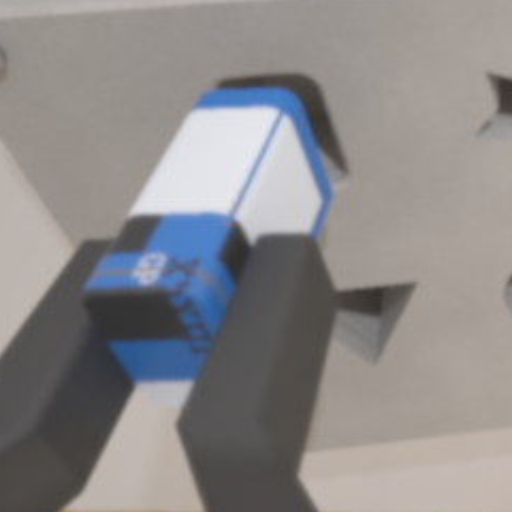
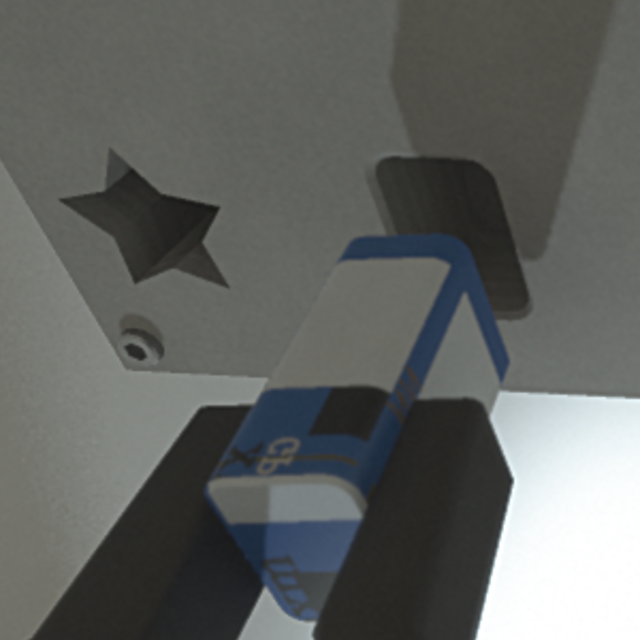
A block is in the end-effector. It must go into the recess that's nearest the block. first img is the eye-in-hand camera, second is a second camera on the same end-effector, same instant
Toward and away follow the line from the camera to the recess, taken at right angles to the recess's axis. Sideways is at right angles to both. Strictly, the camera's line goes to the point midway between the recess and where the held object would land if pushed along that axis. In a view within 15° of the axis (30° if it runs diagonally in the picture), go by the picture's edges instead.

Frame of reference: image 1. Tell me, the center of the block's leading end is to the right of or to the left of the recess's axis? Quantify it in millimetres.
Left, 1.5 mm
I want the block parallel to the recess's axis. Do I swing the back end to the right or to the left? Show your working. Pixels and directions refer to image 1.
Leading end at (270, 148)
30 mm back along its center line: (196, 303)
If it were straight, that would be at (229, 308)
The difference has a component of 34.2 px to the left
At about 9.34 px/mm, that's 34.2 / 9.34 = 3.7 mm
Its back end leans asin(3.7 / 30) = 7° that way, so its leading end points to the right
=> Right
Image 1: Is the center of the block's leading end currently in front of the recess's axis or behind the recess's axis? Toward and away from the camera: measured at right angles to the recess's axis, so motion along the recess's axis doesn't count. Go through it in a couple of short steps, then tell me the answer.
Image 1: leading end at (270, 148), recess at (283, 137)
Image 2: leading end at (432, 306), recess at (452, 241)
Let g be the gap along the axis, d the offset away from image 1's camera, and s the offset to the right in image 1
s ≈ -1.5 mm
In image 1 it looks 1.9 mm out along the axis: 0.65 g + 0.76 d + 0.01 s = 1.9
In image 2 it looks 7.5 mm out along the axis: 0.67 g - 0.71 d + 0.2 s = 7.5
Solving: g = 7.5 mm, d = -3.9 mm
=> In front
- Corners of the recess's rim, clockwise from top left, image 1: (207, 83), (312, 74), (351, 186), (257, 194)
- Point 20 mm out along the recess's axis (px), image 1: (261, 231)
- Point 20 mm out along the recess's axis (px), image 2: (376, 344)
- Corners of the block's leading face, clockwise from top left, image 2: (347, 238), (461, 234), (510, 367), (407, 371)
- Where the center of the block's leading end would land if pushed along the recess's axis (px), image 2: (458, 269)
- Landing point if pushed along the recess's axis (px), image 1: (278, 115)
